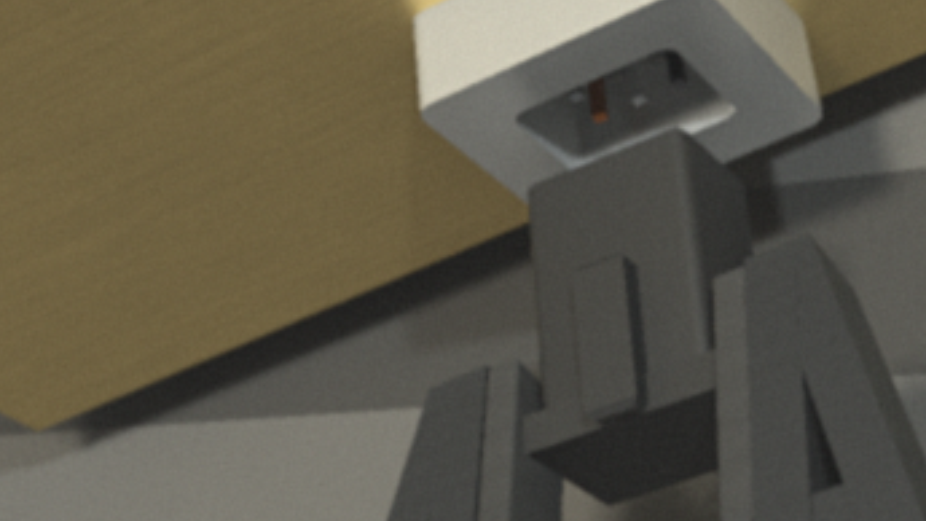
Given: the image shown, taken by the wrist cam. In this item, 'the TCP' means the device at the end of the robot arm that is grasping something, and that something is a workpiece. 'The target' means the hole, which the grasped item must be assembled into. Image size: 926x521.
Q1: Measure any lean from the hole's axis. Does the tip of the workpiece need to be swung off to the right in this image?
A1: No.
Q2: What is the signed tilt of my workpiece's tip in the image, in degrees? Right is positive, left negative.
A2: 2°
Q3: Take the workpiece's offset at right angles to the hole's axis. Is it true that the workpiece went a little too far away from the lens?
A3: Yes
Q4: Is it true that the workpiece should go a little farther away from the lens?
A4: No
